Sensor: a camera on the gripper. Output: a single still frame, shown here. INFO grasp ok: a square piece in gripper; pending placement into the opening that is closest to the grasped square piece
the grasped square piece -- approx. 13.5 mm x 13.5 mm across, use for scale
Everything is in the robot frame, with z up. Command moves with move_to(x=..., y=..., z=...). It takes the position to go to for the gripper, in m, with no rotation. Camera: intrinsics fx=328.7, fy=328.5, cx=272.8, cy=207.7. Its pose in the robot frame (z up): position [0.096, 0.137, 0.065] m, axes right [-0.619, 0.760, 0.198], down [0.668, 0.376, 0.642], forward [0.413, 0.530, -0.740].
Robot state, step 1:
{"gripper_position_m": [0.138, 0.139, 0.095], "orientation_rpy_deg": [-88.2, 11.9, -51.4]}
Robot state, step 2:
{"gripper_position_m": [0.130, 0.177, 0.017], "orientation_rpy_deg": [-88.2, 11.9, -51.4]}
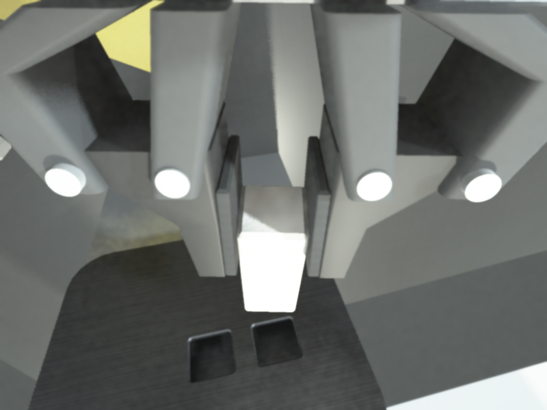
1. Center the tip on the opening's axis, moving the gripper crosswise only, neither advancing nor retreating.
move_to(x=0.130, y=0.177, z=0.020)
